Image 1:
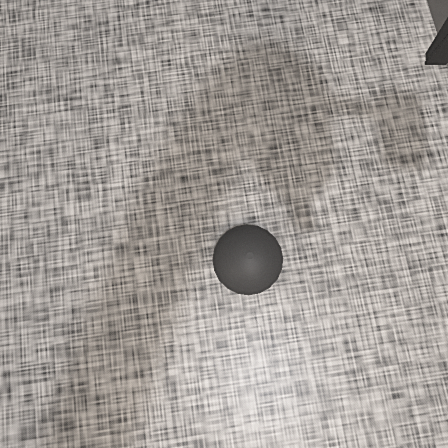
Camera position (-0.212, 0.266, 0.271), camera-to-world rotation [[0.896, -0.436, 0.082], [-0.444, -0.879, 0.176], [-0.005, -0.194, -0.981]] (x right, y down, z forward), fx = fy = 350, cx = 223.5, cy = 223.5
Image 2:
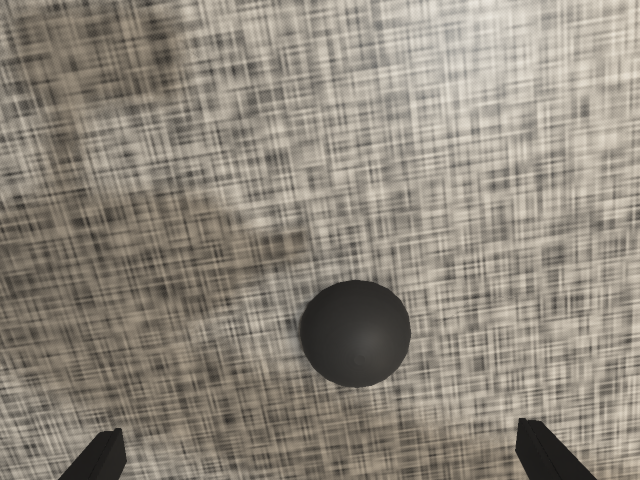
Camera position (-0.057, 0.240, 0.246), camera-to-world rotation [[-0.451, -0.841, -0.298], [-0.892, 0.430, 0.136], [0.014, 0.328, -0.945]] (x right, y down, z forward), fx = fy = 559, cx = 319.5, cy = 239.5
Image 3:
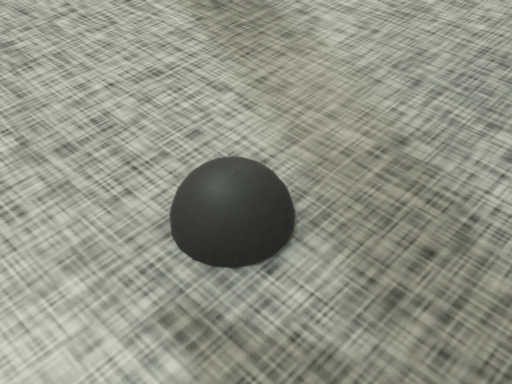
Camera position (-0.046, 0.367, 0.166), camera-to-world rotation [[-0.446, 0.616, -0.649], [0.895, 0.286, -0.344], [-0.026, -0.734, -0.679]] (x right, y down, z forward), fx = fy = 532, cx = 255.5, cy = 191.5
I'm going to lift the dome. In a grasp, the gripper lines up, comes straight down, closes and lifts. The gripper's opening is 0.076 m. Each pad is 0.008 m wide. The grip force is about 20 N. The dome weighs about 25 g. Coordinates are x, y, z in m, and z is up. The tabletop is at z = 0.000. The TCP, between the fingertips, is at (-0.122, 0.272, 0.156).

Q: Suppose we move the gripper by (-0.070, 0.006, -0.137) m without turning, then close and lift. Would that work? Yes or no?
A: No
